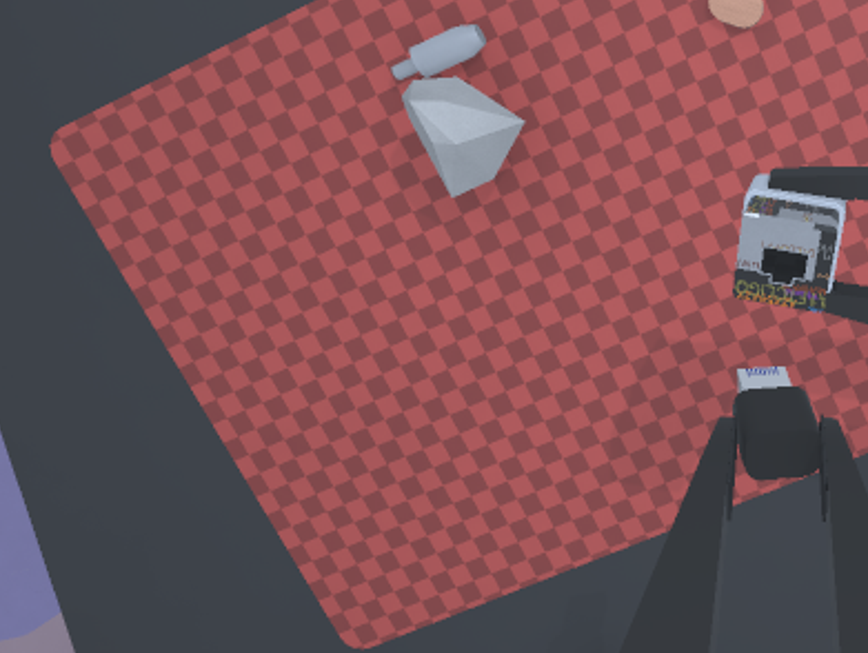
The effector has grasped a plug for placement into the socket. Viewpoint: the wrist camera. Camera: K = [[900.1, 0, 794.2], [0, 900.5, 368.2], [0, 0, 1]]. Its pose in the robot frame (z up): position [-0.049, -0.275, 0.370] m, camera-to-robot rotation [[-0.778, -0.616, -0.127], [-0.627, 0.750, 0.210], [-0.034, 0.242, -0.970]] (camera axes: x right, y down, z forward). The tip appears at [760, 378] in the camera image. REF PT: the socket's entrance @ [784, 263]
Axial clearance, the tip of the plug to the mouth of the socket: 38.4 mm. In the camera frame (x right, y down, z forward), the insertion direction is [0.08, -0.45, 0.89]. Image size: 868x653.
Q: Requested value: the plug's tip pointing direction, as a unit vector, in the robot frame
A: [0.32, -0.06, -0.95]

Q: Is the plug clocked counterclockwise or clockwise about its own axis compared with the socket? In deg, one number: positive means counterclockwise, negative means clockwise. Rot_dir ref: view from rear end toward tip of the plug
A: 7

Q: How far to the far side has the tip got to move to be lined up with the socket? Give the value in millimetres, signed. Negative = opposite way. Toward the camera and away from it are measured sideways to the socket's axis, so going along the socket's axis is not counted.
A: -16

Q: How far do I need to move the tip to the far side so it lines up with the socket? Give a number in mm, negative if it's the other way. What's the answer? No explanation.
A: -16

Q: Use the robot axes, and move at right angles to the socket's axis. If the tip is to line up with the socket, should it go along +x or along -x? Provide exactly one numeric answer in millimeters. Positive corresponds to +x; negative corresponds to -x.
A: 8

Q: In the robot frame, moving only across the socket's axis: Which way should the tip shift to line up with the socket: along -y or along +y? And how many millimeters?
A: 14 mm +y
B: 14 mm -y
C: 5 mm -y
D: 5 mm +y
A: B

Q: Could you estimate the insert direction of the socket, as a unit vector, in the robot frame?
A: [0.10, -0.20, -0.97]

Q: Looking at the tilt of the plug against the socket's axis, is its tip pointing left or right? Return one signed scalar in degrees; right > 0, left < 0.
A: -15
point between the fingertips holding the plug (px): [778, 432]
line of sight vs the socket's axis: 21°
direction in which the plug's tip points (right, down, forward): [-0.18, -0.47, 0.86]
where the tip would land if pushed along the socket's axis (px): [776, 316]
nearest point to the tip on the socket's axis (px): [769, 319]
